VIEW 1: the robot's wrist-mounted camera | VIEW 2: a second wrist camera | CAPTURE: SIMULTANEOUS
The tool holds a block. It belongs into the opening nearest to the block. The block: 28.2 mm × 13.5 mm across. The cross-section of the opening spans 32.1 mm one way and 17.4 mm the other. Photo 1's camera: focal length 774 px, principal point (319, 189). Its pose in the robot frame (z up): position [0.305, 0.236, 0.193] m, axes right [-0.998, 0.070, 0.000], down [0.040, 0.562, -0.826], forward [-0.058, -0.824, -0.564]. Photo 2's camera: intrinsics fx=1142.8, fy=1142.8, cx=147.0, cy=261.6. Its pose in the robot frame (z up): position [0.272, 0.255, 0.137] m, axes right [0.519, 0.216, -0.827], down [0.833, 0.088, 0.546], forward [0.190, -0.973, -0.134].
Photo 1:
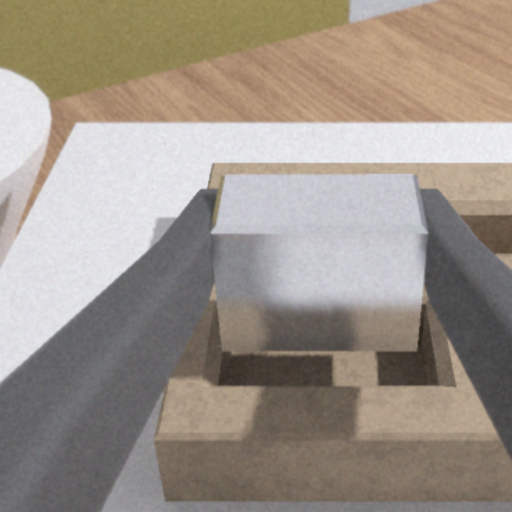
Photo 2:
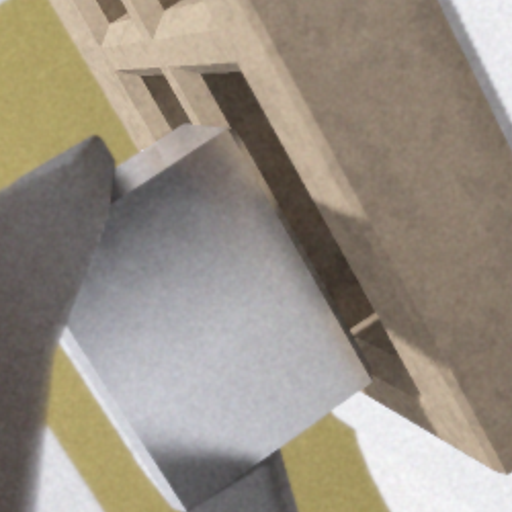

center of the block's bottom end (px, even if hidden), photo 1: (319, 322)
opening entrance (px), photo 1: (328, 333)
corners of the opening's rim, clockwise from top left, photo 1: (228, 294), (426, 294), (440, 376), (216, 376)
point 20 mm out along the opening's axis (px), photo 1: (328, 228)
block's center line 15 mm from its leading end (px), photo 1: (319, 245)
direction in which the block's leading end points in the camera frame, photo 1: [0.00, 0.83, 0.56]
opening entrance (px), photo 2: (290, 227)
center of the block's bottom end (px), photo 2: (282, 244)
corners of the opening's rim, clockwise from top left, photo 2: (183, 83), (240, 83), (407, 382), (331, 342)
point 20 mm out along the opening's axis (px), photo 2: (119, 342)
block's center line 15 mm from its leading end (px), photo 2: (155, 330)
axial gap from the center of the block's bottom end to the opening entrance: 1 mm
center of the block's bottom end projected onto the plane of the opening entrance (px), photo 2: (293, 237)
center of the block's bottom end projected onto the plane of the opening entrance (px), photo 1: (319, 328)
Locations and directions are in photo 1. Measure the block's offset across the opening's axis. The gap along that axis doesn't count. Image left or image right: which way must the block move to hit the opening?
Image right
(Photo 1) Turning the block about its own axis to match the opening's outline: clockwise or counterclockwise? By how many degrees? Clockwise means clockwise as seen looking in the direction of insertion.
0°
